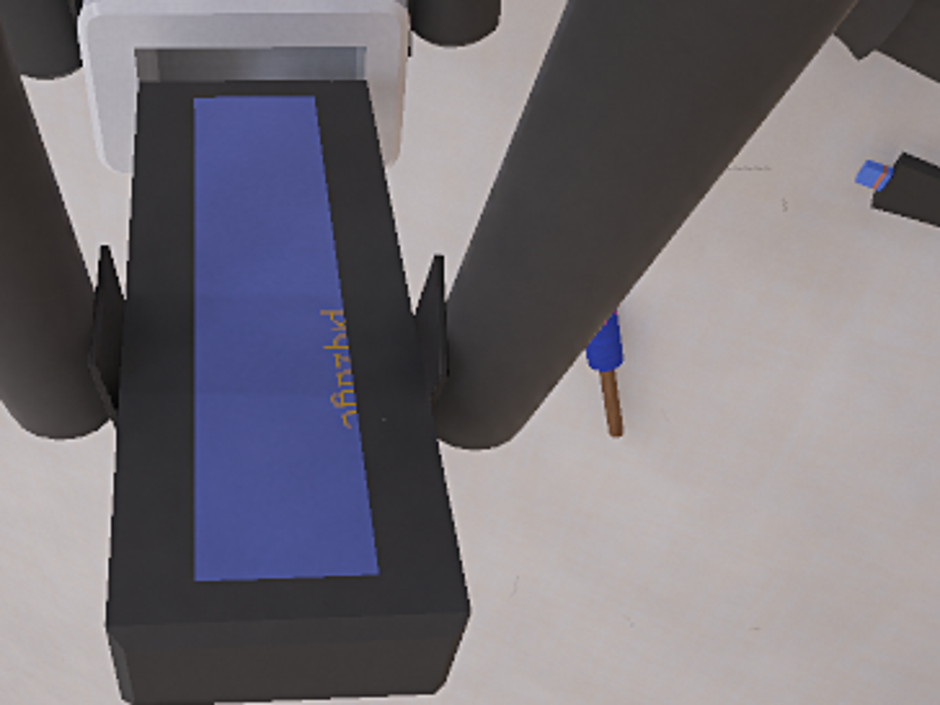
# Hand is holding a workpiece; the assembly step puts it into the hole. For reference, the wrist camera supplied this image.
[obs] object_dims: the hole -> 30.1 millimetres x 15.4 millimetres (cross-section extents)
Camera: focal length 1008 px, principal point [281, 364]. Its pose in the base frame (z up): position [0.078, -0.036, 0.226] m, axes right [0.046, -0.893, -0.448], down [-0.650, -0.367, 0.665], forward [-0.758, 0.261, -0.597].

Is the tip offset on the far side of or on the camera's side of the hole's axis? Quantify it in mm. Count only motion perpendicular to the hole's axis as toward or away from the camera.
Camera's side, 0.1 mm
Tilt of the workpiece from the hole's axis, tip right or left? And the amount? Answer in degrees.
Left, 4°
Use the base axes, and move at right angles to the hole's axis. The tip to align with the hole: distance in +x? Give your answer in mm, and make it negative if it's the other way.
-0.1
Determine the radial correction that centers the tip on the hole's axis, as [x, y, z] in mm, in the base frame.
[-0.1, 0.2, 0.1]
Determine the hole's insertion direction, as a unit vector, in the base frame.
[-0.10, 0.43, -0.90]
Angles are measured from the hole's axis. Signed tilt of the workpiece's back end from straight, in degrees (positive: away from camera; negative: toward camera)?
+5°
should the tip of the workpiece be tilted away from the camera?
yes
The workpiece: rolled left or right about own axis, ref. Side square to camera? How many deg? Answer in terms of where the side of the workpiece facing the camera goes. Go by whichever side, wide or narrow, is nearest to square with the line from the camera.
Right, 4°
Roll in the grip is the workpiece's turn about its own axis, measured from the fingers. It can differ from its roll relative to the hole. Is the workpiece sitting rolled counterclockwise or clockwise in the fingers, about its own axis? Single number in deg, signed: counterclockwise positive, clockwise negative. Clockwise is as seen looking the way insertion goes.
0
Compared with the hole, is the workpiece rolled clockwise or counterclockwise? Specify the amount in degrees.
Clockwise, 2°
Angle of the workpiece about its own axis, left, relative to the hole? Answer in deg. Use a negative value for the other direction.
-2
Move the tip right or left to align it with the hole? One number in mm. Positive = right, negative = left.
-0.2
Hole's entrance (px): [251, 100]
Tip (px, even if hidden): [252, 120]
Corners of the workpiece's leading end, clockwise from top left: [150, 84], [353, 82], [347, 153], [156, 155]
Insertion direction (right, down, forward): [0.01, -0.69, 0.72]
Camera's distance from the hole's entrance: 14.1 cm
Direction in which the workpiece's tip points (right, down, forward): [-0.06, -0.76, 0.65]
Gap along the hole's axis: 5.2 mm
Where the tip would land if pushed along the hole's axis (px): [253, 100]
